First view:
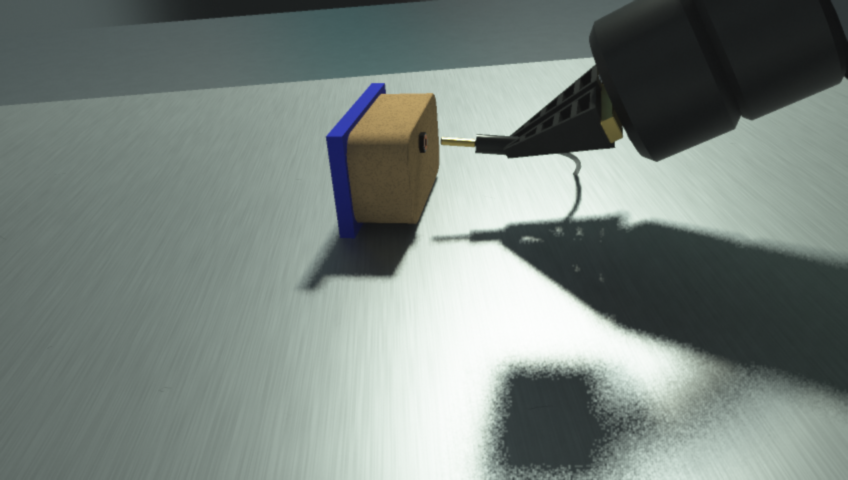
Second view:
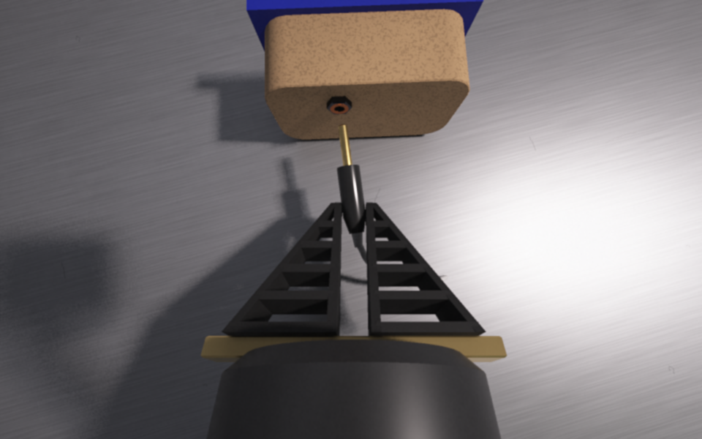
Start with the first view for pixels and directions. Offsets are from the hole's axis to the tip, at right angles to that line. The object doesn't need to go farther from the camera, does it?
No, it doesn't.
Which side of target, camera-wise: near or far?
Far.
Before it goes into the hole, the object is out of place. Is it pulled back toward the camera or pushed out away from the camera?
Pushed out
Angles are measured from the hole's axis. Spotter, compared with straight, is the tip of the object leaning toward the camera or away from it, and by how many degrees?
Toward the camera, 7°
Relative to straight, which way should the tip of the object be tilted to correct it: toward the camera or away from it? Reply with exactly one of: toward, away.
away
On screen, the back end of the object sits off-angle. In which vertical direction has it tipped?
Down
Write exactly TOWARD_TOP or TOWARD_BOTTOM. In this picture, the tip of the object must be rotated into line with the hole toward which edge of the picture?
TOWARD_BOTTOM
